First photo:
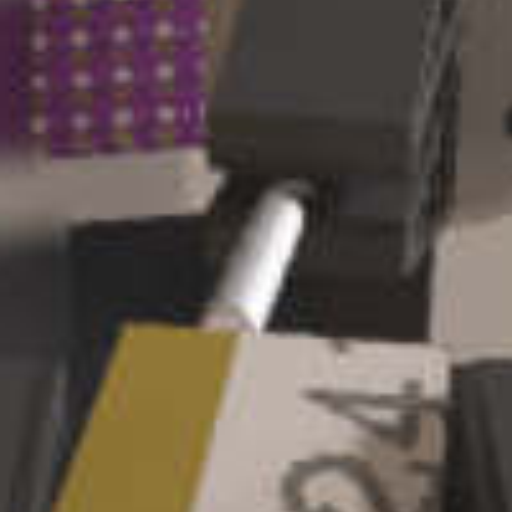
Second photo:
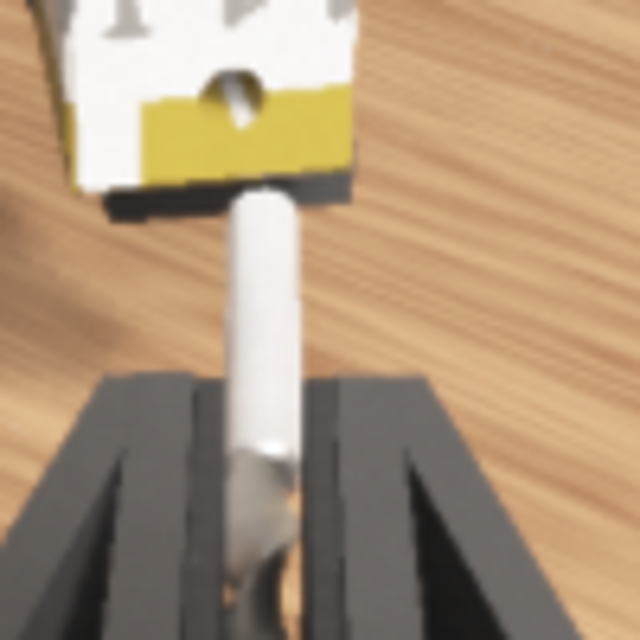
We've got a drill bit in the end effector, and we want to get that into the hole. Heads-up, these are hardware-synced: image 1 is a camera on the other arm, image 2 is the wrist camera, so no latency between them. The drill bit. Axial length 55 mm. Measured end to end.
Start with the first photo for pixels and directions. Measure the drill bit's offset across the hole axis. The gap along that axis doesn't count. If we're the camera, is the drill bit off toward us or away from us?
away from us
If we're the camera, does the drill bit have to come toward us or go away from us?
toward us
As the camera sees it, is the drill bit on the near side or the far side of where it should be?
the far side
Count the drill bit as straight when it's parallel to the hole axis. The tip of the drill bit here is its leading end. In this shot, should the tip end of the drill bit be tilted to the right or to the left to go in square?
It should be tilted to the right.
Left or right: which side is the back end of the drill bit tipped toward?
Right
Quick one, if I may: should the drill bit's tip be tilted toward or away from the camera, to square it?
Away
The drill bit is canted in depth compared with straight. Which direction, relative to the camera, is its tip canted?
Toward the camera
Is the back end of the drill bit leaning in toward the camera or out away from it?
away
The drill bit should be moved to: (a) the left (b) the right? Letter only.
b
